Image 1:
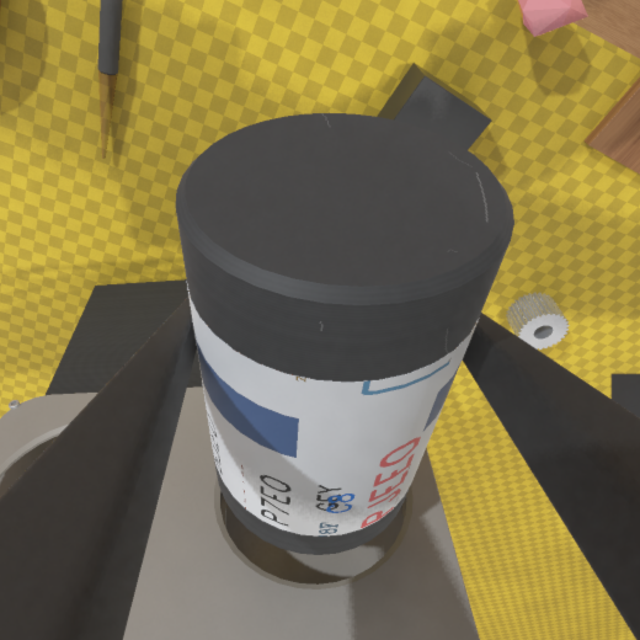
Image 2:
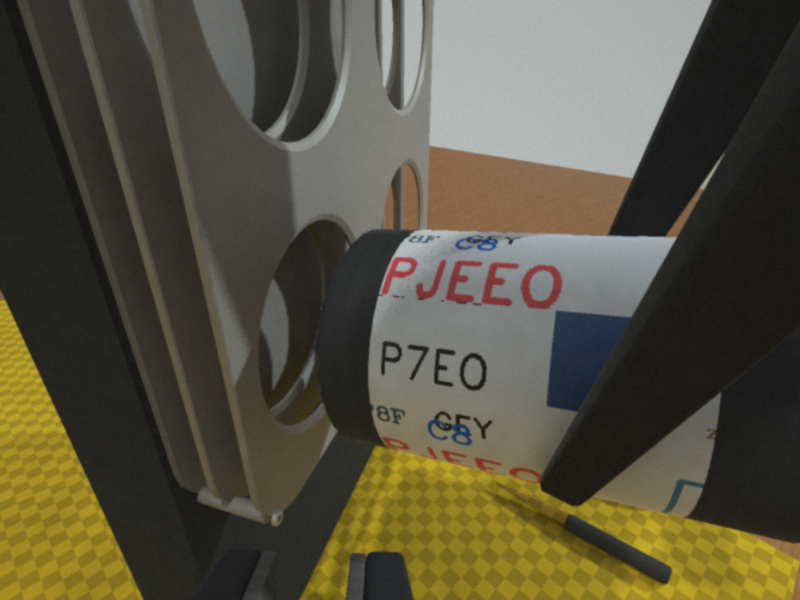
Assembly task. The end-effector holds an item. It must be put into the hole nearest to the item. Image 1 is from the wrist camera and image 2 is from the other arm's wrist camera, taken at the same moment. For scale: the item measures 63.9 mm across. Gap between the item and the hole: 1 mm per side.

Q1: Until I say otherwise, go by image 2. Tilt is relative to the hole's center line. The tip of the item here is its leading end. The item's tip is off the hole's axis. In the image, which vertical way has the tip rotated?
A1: Down
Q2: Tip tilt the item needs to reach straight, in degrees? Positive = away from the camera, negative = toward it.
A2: -7°
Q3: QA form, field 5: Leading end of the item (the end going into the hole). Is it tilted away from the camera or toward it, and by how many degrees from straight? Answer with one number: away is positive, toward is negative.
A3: 7°
